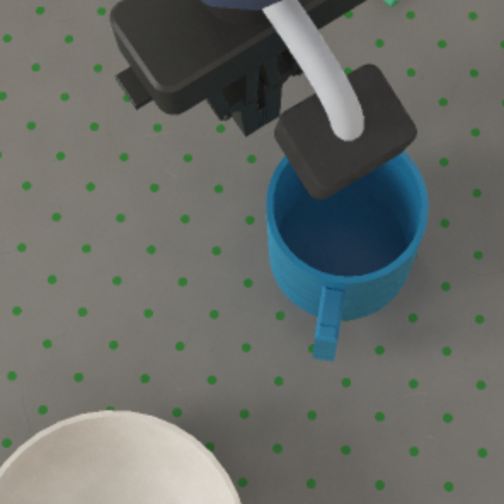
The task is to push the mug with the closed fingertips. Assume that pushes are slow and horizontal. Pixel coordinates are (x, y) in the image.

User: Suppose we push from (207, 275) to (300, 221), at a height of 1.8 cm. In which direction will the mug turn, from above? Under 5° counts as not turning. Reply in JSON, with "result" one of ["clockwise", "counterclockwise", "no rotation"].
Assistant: {"result": "clockwise"}
